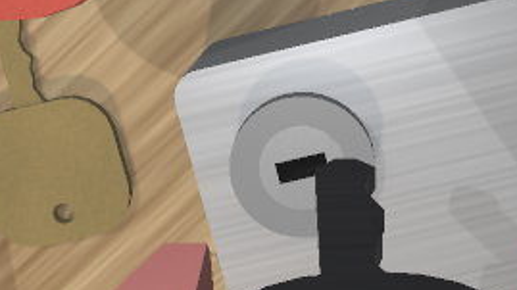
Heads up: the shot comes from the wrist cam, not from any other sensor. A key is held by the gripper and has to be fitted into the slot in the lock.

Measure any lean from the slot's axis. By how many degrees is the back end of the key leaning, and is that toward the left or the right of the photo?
2°, toward the right.

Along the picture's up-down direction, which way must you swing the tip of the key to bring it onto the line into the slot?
Downward

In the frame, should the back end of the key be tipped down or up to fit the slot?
up

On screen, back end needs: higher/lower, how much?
Higher, 7°

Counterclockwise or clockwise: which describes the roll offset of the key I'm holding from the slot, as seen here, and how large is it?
Clockwise, 13°.

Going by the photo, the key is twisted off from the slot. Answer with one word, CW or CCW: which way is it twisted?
CW

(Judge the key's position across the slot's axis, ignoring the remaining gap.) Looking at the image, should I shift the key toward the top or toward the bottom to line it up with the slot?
Shift it toward the bottom of the image.

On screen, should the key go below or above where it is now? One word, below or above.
below

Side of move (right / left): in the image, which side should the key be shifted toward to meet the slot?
Left

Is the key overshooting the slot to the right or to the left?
right

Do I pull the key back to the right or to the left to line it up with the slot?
left
